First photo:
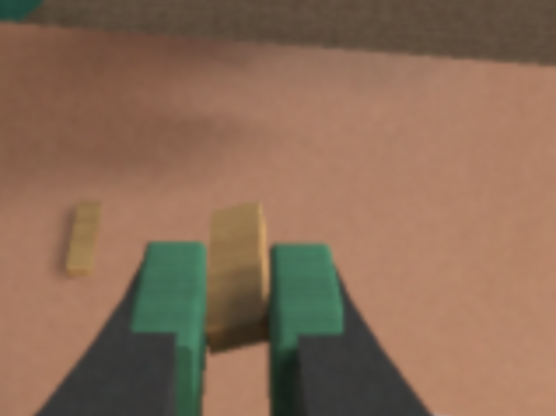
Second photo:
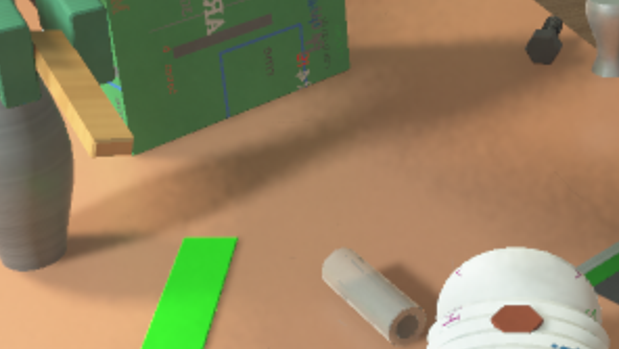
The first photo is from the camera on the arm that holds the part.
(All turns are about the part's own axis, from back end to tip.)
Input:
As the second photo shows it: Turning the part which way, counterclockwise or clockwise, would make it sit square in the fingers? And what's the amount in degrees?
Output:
15° counterclockwise
